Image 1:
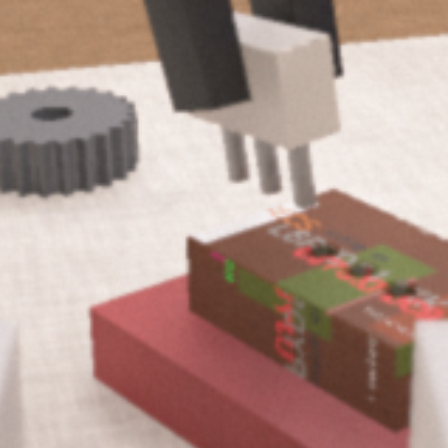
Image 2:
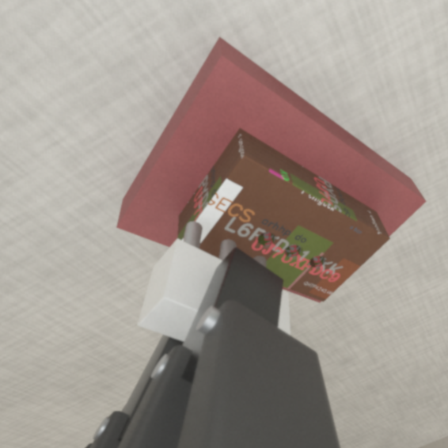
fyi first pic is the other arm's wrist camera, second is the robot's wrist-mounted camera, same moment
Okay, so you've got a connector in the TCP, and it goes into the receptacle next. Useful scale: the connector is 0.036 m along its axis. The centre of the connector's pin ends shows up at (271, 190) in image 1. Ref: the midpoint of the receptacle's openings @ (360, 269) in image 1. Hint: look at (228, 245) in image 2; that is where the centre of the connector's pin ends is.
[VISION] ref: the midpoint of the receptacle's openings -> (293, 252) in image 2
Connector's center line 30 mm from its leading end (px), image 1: (252, 55)
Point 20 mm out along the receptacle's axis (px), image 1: (361, 177)
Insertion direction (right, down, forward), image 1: [0.03, 0.91, 0.41]
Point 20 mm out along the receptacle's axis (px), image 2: (302, 292)
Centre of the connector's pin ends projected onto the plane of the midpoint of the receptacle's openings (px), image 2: (227, 227)
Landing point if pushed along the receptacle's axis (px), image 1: (272, 230)

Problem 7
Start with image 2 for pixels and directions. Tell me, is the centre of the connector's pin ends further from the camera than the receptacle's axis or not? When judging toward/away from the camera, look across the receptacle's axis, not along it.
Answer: No

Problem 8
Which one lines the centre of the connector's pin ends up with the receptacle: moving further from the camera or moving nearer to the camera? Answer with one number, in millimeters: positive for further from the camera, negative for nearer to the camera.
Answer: 16.5

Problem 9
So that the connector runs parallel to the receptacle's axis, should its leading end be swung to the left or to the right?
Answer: Left

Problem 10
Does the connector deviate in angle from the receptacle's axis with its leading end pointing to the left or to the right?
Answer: Right

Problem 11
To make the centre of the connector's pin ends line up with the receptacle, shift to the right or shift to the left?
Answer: Right

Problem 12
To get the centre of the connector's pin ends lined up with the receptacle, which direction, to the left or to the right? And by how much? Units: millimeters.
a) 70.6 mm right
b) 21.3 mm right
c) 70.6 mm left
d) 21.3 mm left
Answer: b

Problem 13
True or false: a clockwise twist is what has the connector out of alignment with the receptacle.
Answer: True

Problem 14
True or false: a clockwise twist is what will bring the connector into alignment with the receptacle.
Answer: False

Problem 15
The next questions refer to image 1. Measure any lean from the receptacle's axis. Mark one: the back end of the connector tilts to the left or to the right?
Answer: left

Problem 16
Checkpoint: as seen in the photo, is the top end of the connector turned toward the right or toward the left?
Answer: left
